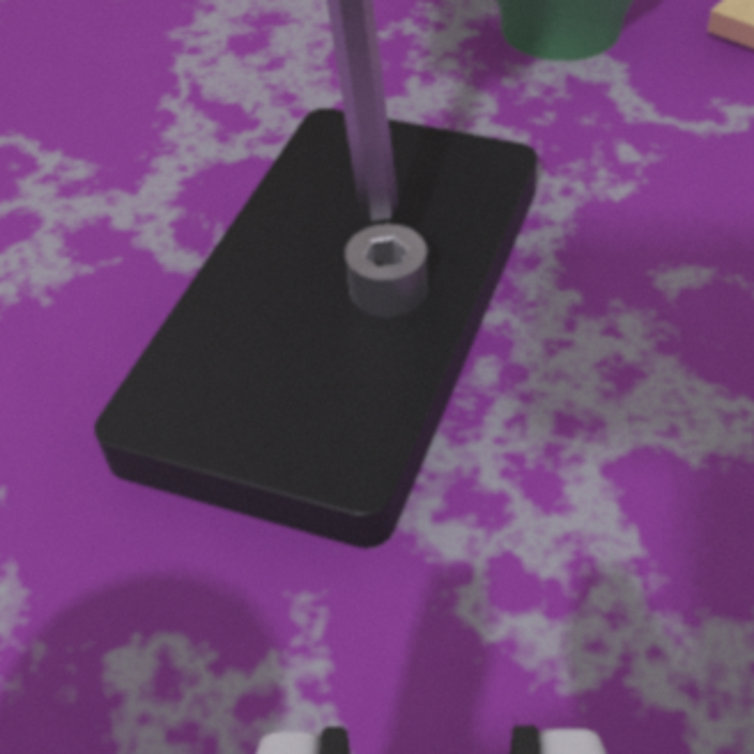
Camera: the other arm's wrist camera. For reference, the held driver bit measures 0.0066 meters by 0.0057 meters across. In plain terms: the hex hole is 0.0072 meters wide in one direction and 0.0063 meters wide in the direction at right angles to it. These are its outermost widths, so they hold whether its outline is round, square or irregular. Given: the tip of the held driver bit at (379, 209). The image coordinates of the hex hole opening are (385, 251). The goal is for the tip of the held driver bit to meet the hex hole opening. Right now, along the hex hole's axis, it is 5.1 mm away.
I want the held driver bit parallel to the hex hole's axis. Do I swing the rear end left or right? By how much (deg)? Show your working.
Tip at (379, 209)
30 mm back along its center line: (357, 53)
If it were straight, that would be at (367, 54)
The difference has a component of 10.3 px left
At about 6.77 px/mm, that's 10.3 / 6.77 = 1.5 mm
Its rear end leans asin(1.5 / 30) = 3° that way, so its tip points right
=> 3° right
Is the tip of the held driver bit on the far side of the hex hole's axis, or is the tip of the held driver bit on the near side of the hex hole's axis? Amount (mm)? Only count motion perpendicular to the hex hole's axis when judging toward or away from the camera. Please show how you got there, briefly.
Tip at (379, 209), hex hole at (385, 251)
Gap along the axis ≈ 5.1 mm
Pushed straight in, it lands at (381, 232)
Its miss has a component of 19.0 px to the far side
Scale that way ≈ 3.96 px/mm
Offset = 19.0 / 3.96 = 4.8 mm
=> 4.8 mm to the far side
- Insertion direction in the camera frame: [0.03, 0.67, 0.74]
